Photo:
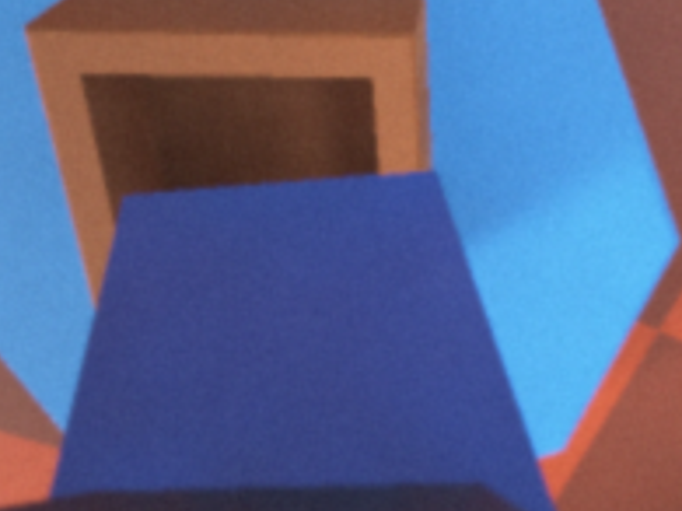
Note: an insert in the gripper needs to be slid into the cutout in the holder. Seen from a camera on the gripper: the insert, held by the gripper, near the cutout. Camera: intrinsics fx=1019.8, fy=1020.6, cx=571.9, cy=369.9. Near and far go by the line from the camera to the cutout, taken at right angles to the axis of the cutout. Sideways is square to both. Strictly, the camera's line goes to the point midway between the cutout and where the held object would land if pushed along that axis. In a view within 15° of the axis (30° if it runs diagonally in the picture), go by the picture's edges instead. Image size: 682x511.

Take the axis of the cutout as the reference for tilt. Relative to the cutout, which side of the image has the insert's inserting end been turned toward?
Left
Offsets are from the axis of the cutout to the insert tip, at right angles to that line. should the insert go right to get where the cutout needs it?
no
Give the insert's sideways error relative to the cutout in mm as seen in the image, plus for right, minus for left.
+7.7 mm
